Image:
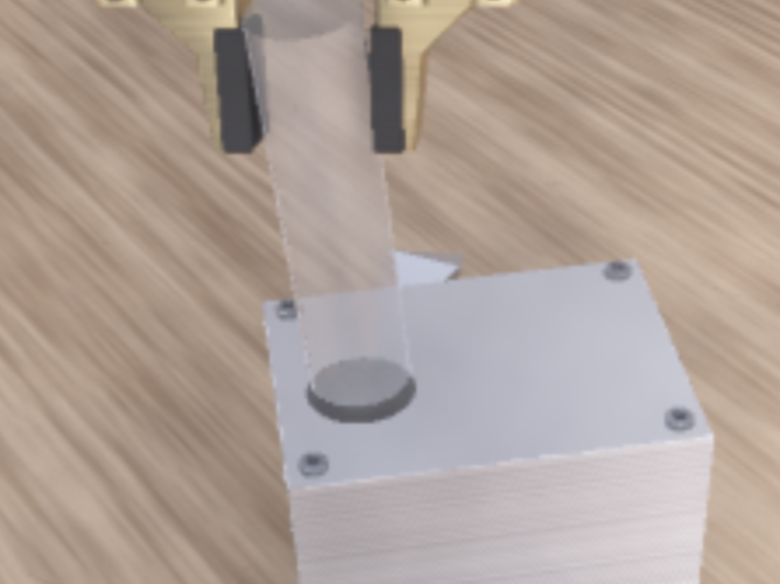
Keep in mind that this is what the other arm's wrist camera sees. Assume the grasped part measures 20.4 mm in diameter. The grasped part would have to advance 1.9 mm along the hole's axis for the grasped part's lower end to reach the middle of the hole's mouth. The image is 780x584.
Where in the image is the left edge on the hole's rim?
[306, 394]

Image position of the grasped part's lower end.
[361, 379]

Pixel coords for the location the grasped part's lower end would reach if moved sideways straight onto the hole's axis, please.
[360, 382]

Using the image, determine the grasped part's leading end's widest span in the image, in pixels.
90 px

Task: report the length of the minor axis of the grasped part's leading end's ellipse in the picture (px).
53 px

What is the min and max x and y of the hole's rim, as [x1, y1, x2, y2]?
[306, 357, 416, 423]

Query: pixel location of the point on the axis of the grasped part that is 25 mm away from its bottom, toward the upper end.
[344, 272]

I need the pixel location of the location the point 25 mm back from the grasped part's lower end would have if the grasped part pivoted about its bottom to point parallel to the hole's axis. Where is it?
[352, 271]

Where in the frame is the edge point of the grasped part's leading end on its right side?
[406, 373]

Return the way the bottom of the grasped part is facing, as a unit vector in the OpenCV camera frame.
[0.09, 0.69, 0.71]

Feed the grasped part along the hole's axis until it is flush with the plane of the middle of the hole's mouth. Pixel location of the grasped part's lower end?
[362, 387]

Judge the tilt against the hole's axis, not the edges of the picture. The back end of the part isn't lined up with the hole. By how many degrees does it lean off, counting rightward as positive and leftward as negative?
-4°

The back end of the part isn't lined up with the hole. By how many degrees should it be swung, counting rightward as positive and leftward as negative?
+4°

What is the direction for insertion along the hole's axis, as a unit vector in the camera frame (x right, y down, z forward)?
[0.03, 0.70, 0.72]

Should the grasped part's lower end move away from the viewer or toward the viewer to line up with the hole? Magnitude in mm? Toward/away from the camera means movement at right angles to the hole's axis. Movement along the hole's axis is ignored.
Toward, 1.0 mm
